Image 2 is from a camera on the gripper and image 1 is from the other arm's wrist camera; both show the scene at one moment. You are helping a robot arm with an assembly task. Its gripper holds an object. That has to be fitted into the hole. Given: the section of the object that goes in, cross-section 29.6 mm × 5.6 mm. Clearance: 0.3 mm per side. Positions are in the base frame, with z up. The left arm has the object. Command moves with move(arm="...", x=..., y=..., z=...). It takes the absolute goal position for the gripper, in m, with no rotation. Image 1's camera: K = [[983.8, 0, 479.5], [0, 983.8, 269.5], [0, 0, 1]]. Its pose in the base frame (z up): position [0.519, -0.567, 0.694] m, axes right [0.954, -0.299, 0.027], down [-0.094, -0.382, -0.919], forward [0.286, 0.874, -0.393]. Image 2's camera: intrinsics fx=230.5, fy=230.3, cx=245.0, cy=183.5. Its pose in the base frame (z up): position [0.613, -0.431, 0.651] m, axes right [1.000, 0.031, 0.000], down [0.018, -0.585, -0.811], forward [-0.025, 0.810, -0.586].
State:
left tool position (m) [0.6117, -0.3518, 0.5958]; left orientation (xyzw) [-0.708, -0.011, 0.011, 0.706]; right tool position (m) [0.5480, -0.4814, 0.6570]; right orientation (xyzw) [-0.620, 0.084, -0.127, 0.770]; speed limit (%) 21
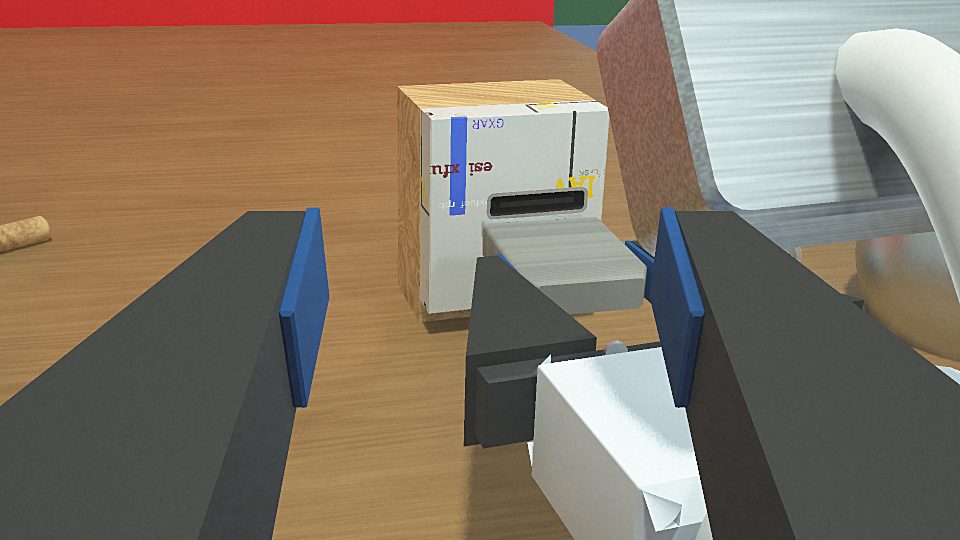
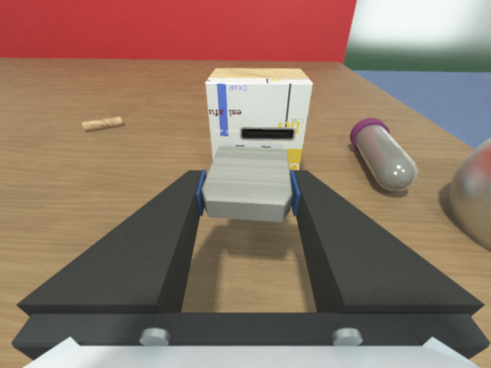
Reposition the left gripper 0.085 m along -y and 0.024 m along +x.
move(arm="left", x=0.6357, y=-0.4368, z=0.5958)

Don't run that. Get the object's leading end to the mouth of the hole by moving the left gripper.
move(arm="left", x=0.6198, y=-0.3349, z=0.5962)
